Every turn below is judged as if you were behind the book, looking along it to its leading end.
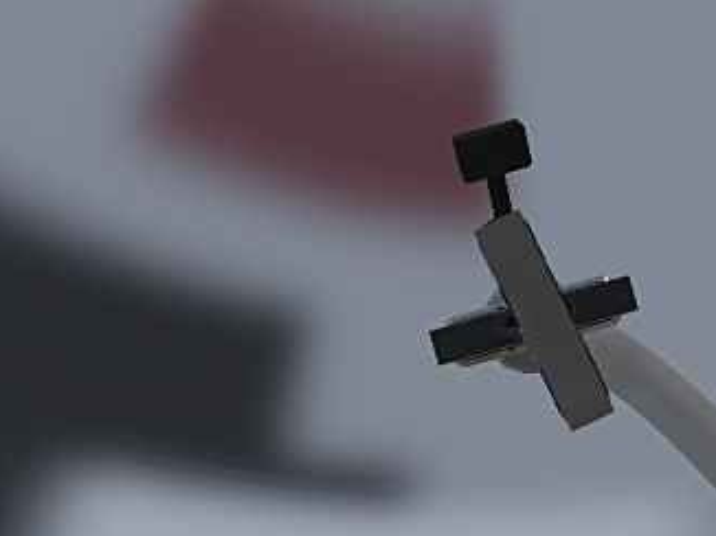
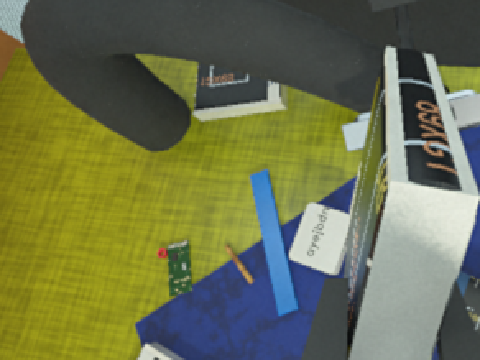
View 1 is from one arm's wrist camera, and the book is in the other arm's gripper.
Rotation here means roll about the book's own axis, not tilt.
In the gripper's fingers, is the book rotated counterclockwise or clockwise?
clockwise
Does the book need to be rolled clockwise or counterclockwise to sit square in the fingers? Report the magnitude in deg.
counterclockwise, 11°
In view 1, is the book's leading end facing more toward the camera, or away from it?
toward
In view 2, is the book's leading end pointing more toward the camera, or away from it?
away
